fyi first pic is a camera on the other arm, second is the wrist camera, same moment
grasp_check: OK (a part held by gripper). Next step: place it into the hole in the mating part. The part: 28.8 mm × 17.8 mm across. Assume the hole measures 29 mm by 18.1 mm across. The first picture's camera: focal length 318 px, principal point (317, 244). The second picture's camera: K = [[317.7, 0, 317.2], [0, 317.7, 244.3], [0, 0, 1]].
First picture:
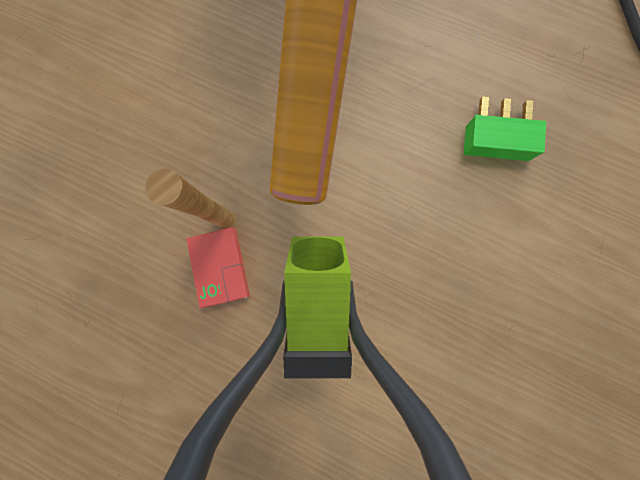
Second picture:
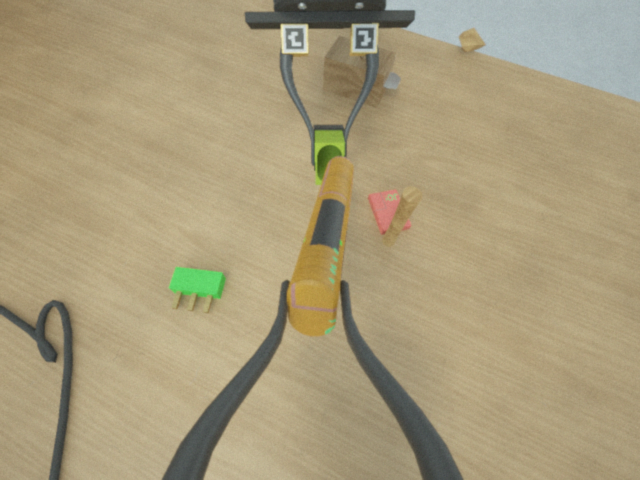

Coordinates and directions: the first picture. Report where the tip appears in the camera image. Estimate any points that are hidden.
(298, 193)

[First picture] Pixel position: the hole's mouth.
(317, 252)

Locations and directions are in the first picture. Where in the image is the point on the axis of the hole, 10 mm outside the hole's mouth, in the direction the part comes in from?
(317, 225)

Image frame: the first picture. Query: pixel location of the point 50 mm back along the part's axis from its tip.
(321, 11)

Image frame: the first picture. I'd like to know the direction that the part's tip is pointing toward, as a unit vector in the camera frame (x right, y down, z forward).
[-0.14, 0.91, 0.38]

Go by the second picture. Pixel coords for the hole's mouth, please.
(329, 164)

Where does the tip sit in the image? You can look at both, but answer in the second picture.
(339, 176)

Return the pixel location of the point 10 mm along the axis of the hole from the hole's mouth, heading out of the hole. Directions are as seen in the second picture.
(330, 170)

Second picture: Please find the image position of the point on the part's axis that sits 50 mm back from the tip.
(332, 213)

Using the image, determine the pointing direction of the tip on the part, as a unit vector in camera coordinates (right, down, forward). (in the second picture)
[0.14, -0.57, 0.81]

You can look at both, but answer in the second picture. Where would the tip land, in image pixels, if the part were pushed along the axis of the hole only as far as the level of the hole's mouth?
(338, 164)

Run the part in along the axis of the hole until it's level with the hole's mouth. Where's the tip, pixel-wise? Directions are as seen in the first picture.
(300, 252)

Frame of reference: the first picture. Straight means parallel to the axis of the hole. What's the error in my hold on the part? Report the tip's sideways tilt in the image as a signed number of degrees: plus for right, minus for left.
-8°

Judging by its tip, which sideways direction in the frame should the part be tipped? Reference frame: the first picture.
Right

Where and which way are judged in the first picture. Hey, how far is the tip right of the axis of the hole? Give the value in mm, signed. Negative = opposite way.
-6.2

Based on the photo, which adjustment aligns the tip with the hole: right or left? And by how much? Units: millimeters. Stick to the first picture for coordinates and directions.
right, 6.2 mm

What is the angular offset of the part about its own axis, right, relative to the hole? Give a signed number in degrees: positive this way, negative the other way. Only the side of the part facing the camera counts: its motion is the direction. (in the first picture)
-1

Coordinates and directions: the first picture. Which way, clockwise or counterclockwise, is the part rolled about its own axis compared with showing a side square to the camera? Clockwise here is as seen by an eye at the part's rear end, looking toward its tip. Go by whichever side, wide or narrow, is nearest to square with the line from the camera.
clockwise

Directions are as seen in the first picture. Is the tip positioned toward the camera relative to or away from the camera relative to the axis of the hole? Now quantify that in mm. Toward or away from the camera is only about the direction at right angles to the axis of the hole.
away, 0.3 mm

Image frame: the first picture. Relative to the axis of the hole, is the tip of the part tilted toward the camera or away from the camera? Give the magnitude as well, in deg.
0 degrees

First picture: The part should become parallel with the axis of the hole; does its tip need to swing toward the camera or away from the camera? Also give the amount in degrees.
0 degrees
